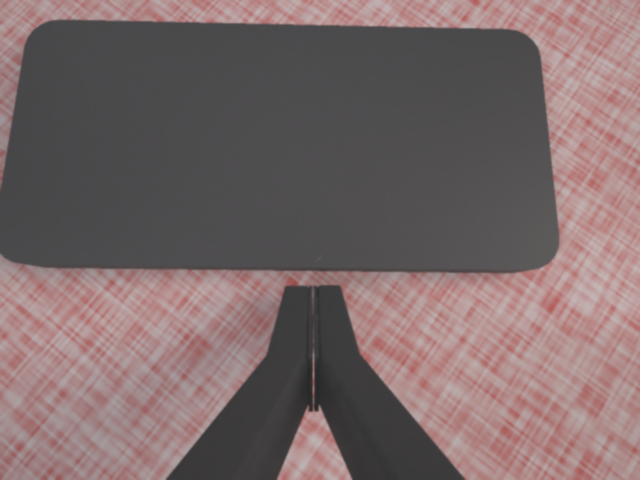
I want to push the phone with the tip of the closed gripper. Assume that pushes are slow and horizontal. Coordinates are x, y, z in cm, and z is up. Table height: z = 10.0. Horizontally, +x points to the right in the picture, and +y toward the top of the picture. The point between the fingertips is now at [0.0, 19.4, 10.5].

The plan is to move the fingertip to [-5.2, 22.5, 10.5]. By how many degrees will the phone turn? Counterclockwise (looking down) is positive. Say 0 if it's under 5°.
-15
